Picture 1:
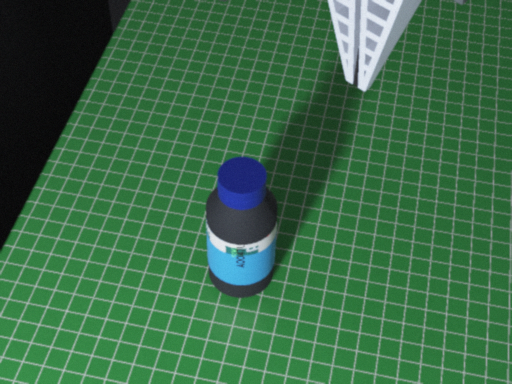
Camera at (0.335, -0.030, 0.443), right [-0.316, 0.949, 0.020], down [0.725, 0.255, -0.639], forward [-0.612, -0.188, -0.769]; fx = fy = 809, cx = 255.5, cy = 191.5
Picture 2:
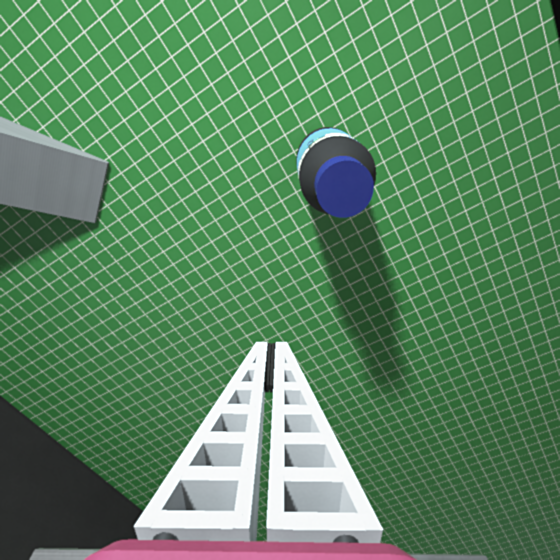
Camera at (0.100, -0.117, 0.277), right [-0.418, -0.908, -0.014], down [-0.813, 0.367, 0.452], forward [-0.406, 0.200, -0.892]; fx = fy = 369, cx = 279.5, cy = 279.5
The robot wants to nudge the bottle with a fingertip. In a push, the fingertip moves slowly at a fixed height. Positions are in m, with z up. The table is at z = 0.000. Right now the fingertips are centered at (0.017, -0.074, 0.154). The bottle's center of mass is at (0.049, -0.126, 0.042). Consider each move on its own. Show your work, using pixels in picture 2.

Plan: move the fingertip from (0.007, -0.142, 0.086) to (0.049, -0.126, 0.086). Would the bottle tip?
Center of mass: (332, 169)
Path: (395, 243) to (342, 185)
The push is 0.086 m up, and the edge of the base is 0.021 m past the center of mass.
Tipping takes table friction over about 0.2, and most tables have more.
Answer: Yes.

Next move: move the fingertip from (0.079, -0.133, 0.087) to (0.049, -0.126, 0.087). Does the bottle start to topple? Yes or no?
Center of mass: (332, 169)
Path: (333, 122) to (342, 186)
The push is 0.087 m up, and the edge of the base is 0.021 m past the center of mass.
Tipping takes table friction over about 0.2, and most tables have more.
Answer: Yes
